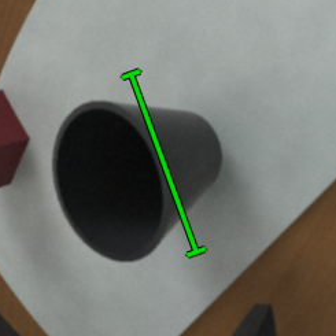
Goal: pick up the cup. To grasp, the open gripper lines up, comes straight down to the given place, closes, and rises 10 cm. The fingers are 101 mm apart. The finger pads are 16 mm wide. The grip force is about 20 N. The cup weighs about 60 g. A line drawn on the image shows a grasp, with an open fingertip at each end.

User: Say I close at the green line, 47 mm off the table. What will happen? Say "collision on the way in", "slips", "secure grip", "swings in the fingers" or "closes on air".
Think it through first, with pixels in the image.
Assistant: Open fingertips: (131, 74) and (196, 252)
Way in: clear.
The fingers overlap it by 34 mm from their tips.
Width at the pads: 76 mm
Once gripped, the pads press on it about 10° from head-on.
Weight: about 60 g
Center of mass: (152, 165), 12 mm horizontally from the middle of where it's gripped
The pads can hold that.
Answer: secure grip
